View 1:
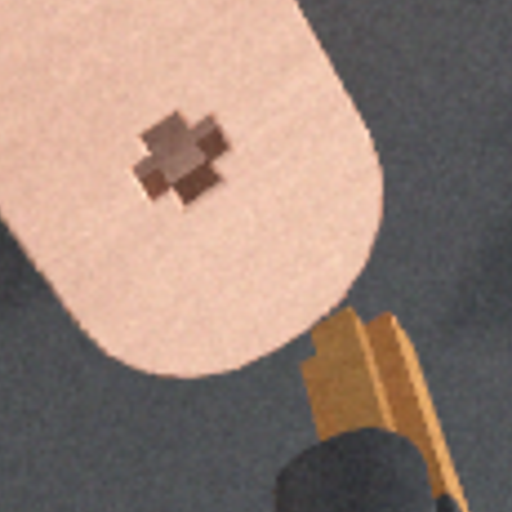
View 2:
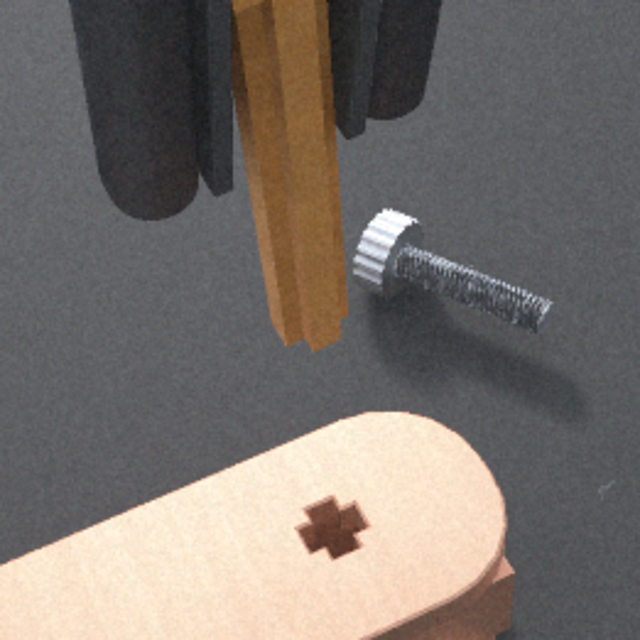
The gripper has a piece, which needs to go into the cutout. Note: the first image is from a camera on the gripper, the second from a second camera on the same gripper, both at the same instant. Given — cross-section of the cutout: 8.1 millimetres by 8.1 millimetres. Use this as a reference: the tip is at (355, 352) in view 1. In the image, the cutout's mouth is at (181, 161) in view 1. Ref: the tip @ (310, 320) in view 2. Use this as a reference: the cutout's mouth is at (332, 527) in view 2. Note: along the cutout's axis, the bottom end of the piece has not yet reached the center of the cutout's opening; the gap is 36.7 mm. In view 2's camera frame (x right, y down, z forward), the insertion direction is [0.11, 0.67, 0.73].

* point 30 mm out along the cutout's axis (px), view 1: (285, 321)
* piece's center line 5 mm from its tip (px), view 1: (365, 387)
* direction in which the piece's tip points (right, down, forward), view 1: [-0.04, -0.64, 0.77]
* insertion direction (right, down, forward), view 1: [-0.21, -0.60, 0.77]
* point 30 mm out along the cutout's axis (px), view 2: (316, 382)
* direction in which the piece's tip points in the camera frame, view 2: [0.10, 0.53, 0.84]
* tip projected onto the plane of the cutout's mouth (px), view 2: (331, 504)
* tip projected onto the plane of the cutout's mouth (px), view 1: (218, 151)

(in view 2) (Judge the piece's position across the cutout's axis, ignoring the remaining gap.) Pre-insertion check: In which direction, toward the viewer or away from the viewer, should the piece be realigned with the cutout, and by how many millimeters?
Toward the viewer, 3 mm

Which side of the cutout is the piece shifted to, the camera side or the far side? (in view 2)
The far side, 3 mm.

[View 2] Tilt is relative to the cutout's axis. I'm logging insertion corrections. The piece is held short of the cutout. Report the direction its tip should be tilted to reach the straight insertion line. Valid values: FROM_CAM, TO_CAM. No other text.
TO_CAM

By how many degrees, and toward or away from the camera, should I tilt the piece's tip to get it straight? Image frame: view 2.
10 degrees, toward the camera.

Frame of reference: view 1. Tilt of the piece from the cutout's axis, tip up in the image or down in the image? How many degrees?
up, 2°

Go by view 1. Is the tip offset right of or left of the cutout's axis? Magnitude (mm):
right, 3 mm
